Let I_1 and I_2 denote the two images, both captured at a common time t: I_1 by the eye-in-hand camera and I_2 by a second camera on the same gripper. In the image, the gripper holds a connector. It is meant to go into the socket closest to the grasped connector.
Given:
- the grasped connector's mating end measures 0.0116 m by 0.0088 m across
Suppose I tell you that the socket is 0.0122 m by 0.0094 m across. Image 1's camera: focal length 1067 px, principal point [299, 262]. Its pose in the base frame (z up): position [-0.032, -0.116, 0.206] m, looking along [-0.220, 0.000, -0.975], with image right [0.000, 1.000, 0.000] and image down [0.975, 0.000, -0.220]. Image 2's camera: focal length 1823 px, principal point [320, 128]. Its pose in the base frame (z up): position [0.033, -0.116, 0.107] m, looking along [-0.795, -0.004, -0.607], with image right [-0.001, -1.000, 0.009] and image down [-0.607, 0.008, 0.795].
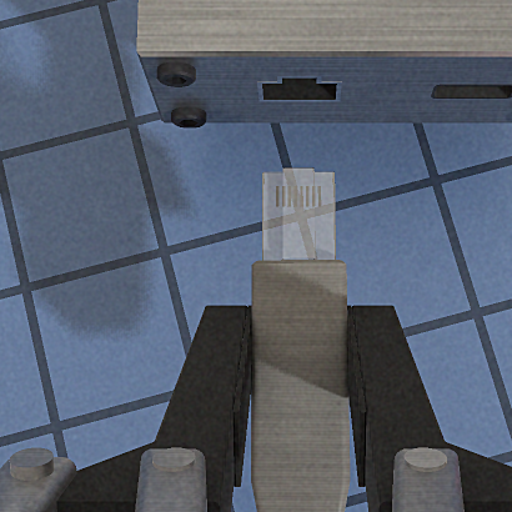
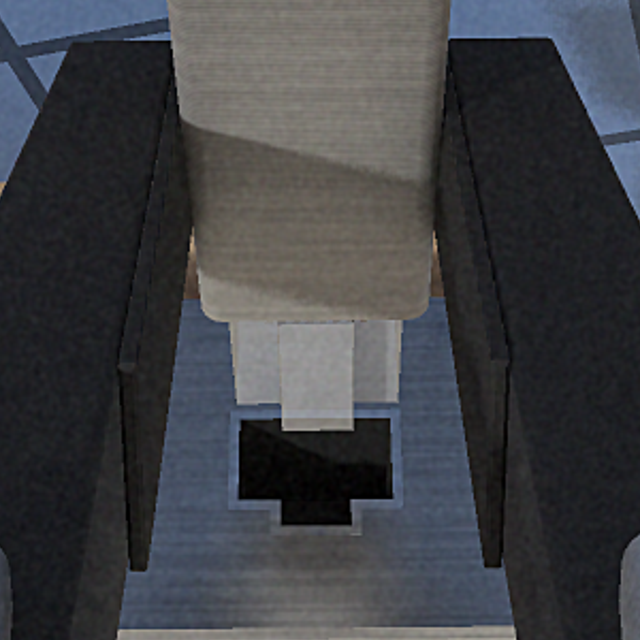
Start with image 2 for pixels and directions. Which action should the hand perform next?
It's lined up and straight, so guide it straight in.
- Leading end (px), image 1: [298, 177]
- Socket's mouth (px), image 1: [299, 91]
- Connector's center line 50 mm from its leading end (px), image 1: [300, 491]
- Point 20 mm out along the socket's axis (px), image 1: [299, 207]
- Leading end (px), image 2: [316, 364]
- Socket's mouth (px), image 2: [315, 458]
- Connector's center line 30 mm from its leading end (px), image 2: [312, 113]
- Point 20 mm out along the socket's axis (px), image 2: [314, 328]
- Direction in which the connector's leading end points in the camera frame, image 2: [0.01, 0.61, 0.80]
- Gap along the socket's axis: 15 mm
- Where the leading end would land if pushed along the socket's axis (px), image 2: [317, 458]
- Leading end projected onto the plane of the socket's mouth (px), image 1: [298, 91]
